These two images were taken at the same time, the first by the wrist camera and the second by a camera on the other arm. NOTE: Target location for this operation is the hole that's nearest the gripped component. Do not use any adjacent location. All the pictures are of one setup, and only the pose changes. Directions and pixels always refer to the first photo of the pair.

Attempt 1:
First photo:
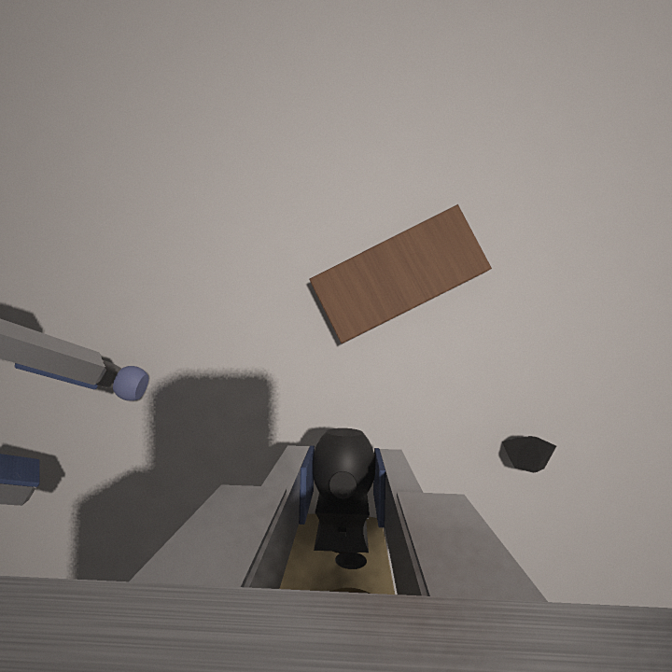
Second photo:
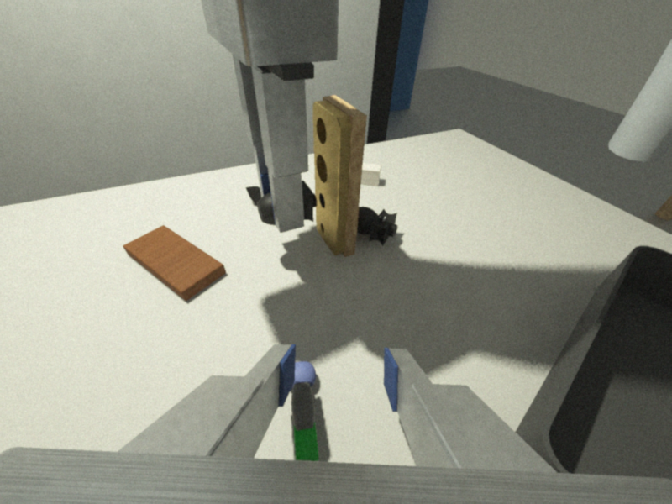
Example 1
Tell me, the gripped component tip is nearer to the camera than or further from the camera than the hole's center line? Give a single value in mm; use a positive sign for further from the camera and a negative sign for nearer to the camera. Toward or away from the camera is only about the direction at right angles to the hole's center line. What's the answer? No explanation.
-5.5
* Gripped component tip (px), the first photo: [341, 545]
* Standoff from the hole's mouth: 8.5 mm

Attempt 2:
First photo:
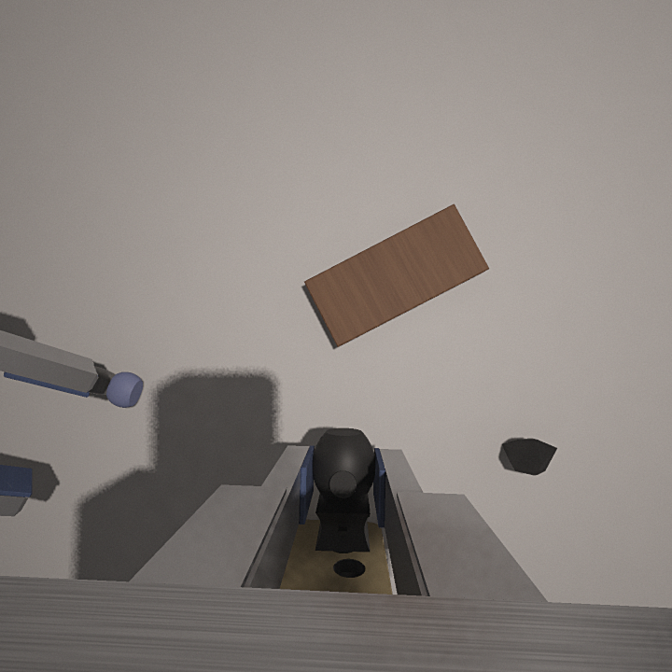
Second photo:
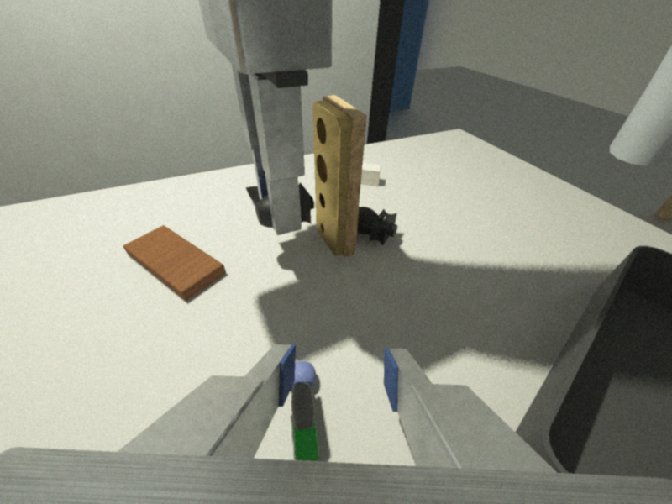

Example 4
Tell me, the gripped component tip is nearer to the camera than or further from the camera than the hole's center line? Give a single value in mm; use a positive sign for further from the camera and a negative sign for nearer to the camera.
-3.0
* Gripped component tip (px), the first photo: [343, 546]
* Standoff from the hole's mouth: 10.3 mm

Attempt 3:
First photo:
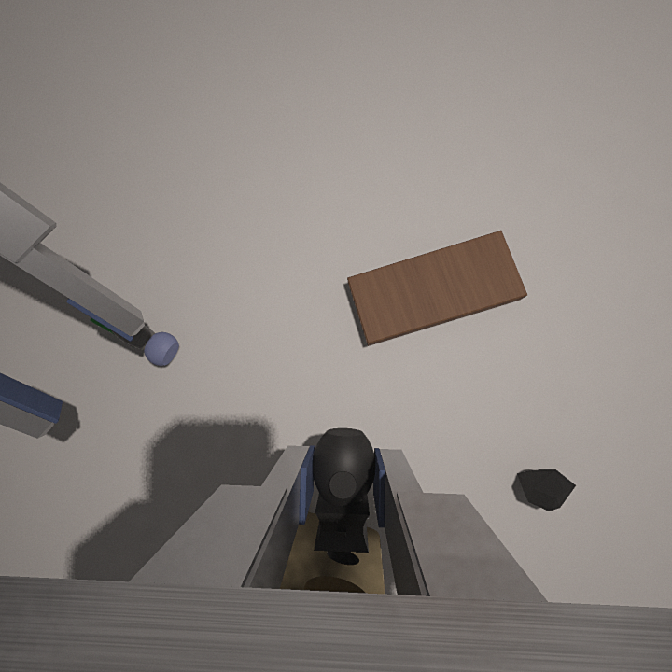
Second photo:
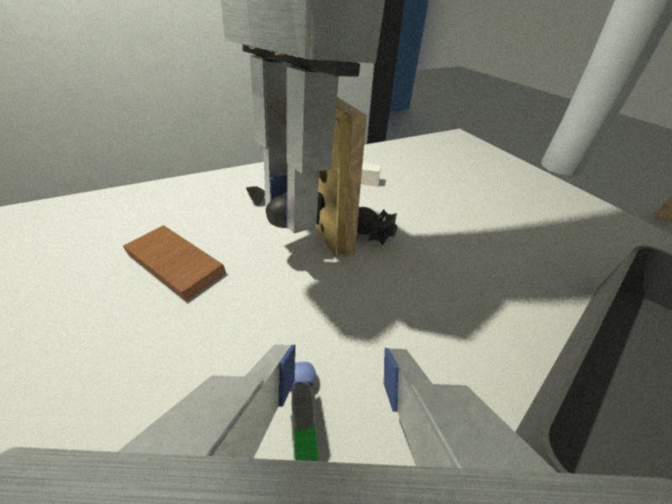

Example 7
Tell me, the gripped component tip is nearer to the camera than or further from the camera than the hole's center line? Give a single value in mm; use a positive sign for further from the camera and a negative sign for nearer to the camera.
1.5
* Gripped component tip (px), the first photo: [341, 545]
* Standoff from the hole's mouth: 3.2 mm

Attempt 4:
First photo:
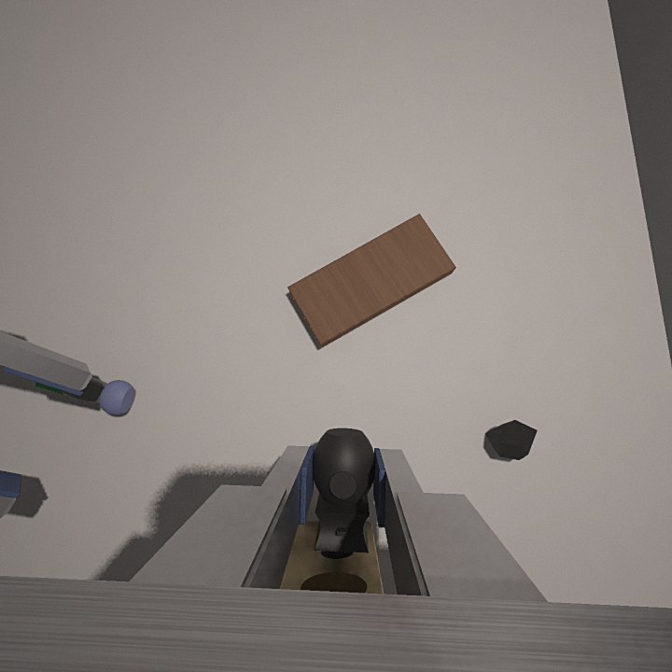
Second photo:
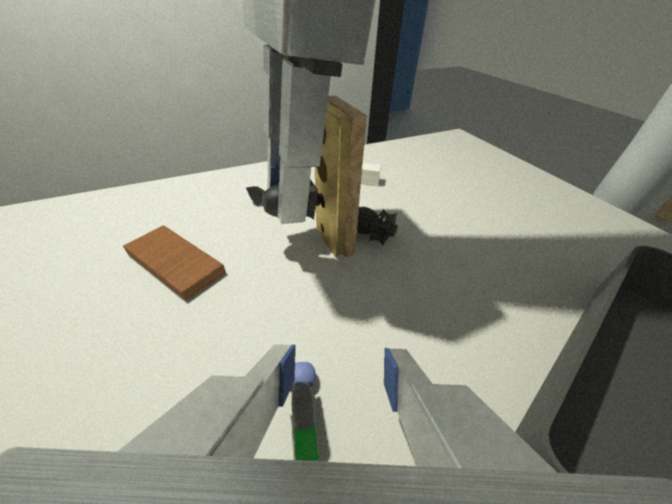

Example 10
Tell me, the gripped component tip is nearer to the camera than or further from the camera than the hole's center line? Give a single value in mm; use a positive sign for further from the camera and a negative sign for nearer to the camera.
-1.2
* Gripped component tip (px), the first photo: [341, 545]
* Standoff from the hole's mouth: 2.8 mm
